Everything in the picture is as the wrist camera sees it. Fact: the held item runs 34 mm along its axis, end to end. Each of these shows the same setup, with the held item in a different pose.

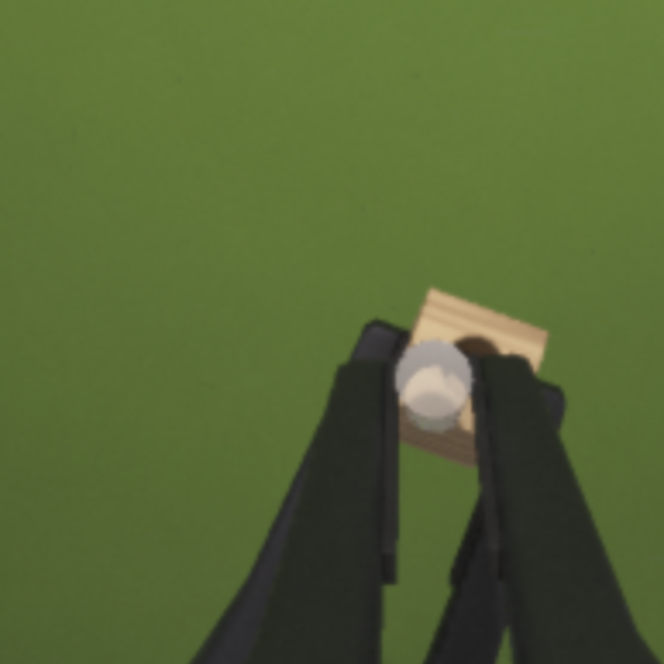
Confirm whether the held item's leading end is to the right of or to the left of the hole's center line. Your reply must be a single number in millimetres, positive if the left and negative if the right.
+7.1
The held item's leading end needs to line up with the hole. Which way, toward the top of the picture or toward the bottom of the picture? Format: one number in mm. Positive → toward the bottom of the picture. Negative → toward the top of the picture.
-5.8
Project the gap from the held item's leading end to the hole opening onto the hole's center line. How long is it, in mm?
Can't tell exactly from nearly end-on: roughly 0 to 14 mm. A look from the side would help.

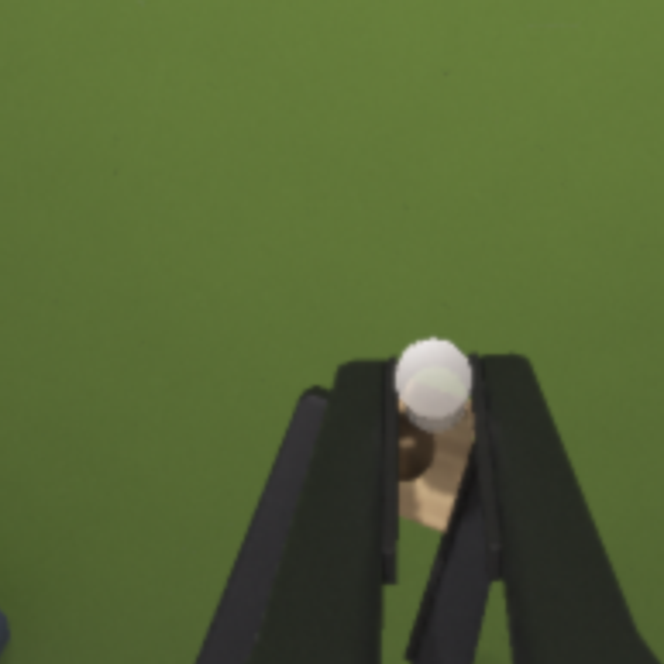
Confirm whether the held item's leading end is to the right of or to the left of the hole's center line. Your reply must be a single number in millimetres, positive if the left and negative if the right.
-4.9
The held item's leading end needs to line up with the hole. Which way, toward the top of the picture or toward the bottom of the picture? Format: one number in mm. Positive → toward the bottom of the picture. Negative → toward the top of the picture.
+6.4
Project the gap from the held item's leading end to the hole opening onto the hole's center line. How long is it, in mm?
Can't tell exactly from nearly end-on: roughly 0 to 7 mm. A look from the side would help.

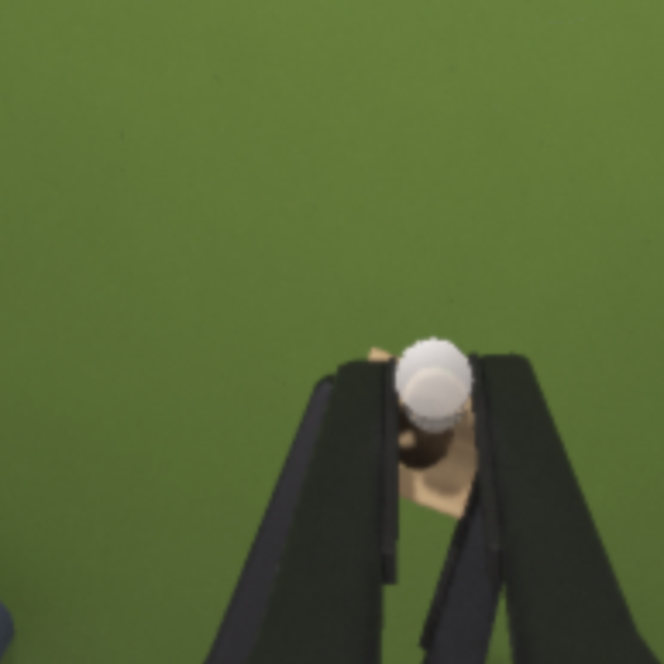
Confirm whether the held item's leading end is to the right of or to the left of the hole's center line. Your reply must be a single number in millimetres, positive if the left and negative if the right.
-2.5
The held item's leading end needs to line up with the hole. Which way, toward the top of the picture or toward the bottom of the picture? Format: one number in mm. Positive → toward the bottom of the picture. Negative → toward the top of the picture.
+4.6
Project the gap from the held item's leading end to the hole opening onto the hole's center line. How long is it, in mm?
Can't tell exactly from nearly end-on: roughly 0 to 7 mm. A look from the side would help.

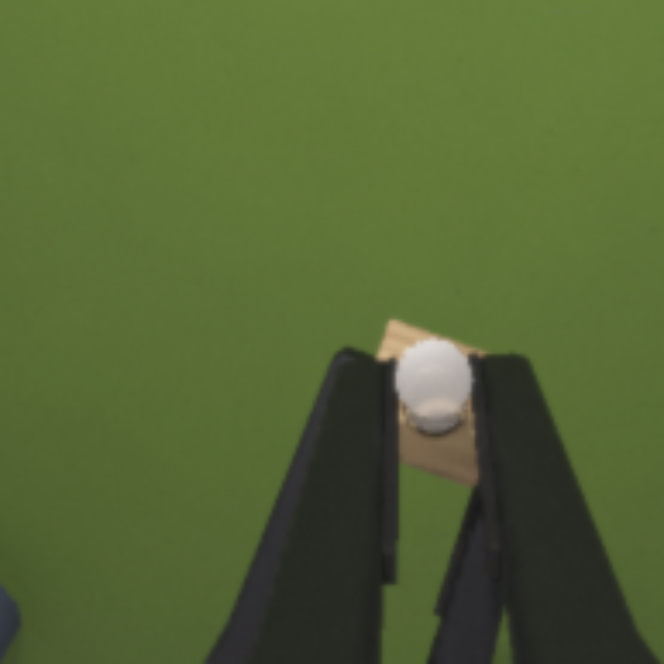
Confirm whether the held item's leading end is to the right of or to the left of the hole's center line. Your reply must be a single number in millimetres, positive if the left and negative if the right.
0.0
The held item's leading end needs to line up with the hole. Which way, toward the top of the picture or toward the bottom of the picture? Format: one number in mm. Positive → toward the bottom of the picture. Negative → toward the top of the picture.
0.0
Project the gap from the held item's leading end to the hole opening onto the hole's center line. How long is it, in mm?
Can't tell exactly from nearly end-on: roughly 0 to 10 mm. A look from the side would help.

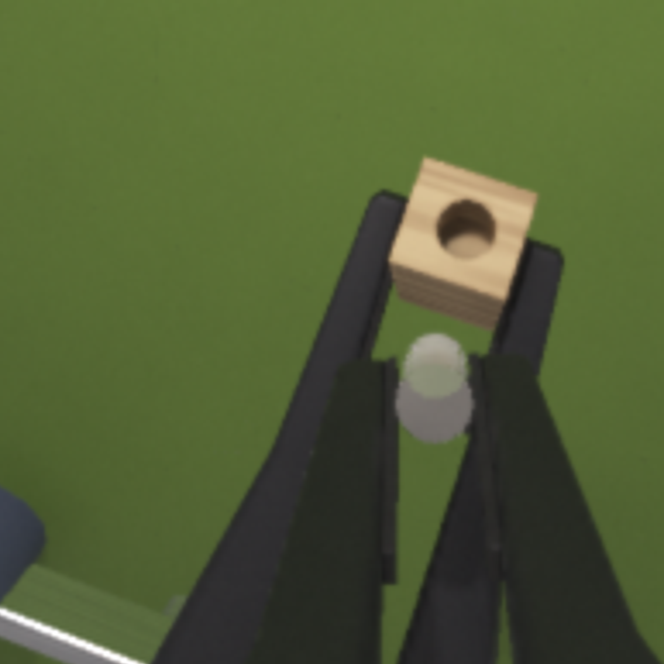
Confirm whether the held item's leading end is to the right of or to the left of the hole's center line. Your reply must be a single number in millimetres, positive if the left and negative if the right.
+5.2
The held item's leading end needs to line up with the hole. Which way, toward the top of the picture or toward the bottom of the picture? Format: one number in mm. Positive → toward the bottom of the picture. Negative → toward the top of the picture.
-22.8
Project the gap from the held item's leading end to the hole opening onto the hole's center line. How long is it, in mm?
Can't tell exactly from nearly end-on: roughly 0 to 20 mm. A look from the side would help.

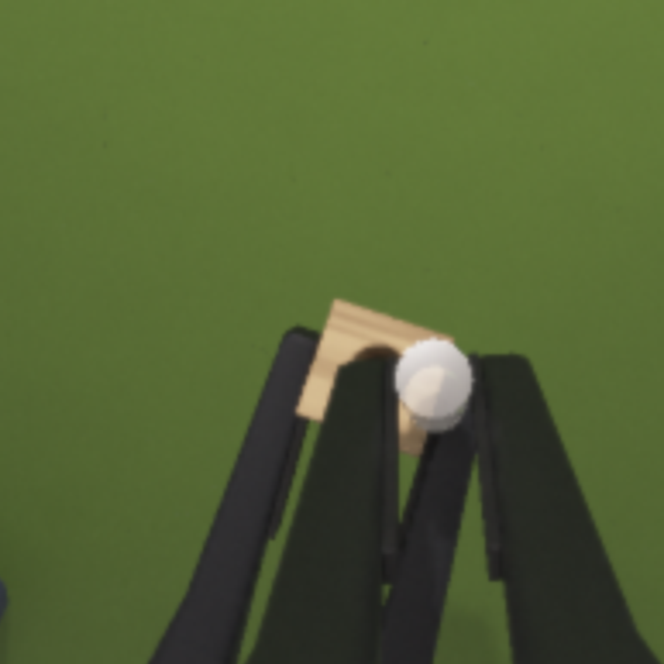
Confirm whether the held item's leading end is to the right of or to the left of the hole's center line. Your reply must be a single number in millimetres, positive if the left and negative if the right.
-8.8
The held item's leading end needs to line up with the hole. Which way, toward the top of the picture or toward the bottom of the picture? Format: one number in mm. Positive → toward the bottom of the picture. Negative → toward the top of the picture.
-4.1
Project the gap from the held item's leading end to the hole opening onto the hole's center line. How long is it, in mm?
Can't tell exactly from nearly end-on: roughly 0 to 17 mm. A look from the side would help.

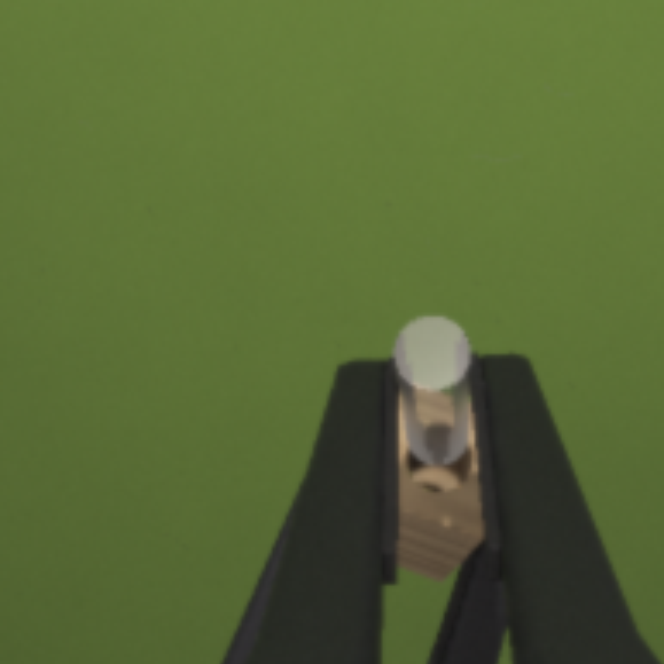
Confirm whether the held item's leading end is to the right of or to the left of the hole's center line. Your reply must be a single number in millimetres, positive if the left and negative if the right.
+1.7
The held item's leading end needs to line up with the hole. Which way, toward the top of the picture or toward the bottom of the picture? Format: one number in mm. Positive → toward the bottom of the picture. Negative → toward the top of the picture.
+0.7
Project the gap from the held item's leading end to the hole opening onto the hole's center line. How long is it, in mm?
Can't tell exactly from nearly end-on: roughly 0 to 17 mm. A look from the side would help.

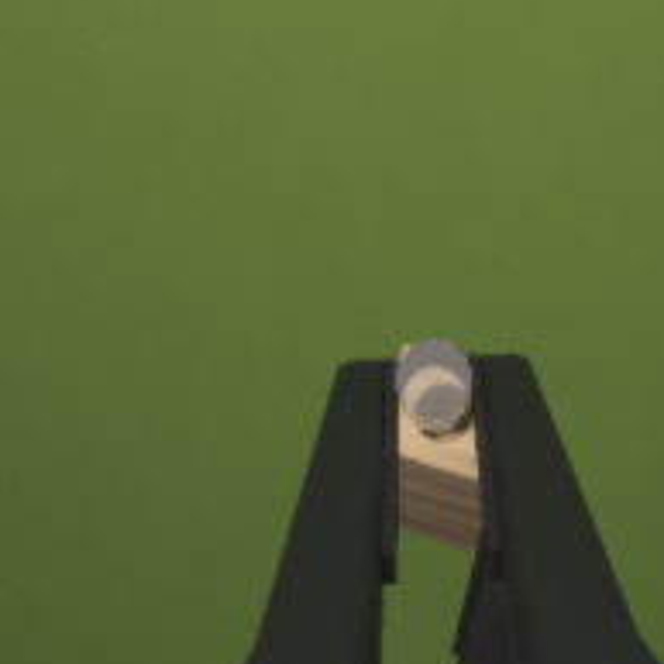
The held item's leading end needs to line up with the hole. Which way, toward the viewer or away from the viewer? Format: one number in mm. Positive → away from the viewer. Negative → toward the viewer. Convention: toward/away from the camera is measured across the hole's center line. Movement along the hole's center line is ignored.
+7.5
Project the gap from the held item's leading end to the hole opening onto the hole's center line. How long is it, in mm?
27.5 mm
